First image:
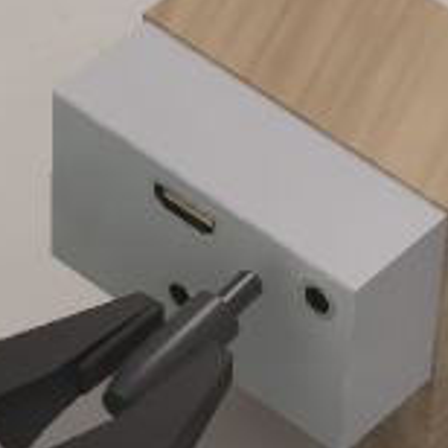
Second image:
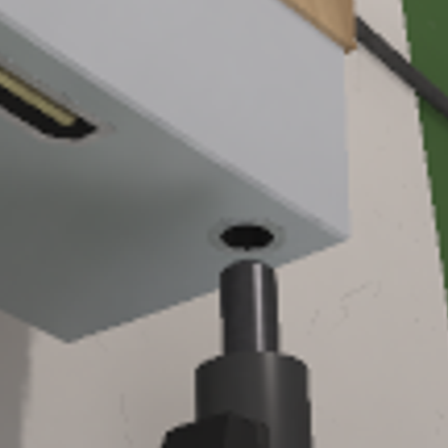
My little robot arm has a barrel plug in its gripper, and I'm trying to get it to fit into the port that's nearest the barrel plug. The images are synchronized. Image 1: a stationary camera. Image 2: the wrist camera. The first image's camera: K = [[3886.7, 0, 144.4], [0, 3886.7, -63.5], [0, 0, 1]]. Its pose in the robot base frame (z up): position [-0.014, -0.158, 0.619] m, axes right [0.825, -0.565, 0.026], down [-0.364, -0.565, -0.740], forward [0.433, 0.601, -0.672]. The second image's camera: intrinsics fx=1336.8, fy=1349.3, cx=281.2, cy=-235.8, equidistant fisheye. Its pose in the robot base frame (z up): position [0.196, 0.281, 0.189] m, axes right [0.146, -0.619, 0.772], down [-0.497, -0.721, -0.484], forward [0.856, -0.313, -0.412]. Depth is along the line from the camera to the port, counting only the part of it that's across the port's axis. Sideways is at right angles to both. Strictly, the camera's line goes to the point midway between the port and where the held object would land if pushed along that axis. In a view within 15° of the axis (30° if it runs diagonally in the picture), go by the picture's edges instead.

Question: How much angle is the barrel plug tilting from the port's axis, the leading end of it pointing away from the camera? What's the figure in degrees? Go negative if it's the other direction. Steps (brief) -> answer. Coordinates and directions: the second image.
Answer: If it were straight, the barrel plug would be seen about 62° from end-on
It's seen about 65° from end-on
Its back end leans 65 - 62 = 3° away from the camera, so its leading end points towards the camera
=> -3
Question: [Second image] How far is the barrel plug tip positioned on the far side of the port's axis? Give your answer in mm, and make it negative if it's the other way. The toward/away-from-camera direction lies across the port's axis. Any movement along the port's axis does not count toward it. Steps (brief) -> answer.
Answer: The second image: leading end at (248, 267), port at (246, 237)
The first image: leading end at (253, 280), port at (317, 300)
Let g be the gap along the axis, d the offset away from the second image's camera, and s the offset to the right in the second image
s ≈ 0.2 mm
In the second image it looks 3.0 mm out along the axis: 0.87 g + 0.49 d = 3.0
In the first image it looks -9.8 mm across the axis (down is positive): 0.98 d + 0.21 s = -9.8
Solving: g = 9.1 mm, d = -10.0 mm
=> -10.0
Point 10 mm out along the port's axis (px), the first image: (280, 330)
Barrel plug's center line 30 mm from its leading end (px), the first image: (148, 378)
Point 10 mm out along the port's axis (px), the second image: (245, 320)
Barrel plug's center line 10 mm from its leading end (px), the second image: (251, 362)
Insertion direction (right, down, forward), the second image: [0.00, -0.65, 0.76]
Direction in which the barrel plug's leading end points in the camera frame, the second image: [-0.04, -0.69, 0.73]
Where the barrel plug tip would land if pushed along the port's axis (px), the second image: (249, 188)
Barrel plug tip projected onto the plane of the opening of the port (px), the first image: (287, 252)
